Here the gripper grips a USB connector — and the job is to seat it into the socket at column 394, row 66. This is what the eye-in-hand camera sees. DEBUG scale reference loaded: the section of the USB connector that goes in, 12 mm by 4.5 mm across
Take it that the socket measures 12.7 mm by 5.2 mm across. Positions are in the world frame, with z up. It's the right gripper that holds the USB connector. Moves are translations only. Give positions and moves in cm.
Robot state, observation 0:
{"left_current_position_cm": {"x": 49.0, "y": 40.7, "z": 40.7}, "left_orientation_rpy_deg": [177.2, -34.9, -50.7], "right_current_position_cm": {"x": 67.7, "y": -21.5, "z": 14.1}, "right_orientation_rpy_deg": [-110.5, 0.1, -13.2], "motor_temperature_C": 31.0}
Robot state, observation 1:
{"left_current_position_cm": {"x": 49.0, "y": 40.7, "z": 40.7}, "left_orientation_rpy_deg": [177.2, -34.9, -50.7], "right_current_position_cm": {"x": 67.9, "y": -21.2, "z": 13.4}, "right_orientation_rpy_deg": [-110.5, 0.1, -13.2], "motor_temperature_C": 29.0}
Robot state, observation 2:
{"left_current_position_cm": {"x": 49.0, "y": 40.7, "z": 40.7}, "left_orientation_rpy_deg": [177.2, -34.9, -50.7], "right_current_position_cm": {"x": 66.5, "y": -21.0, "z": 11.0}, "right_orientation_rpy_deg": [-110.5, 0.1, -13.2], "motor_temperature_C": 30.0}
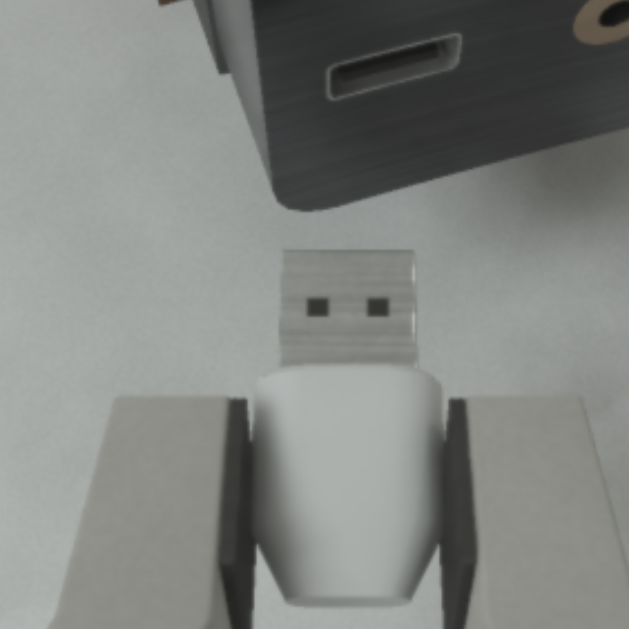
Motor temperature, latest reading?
30.0 C
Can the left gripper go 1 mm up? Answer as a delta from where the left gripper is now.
{"x": 0.0, "y": 0.0, "z": 0.1}
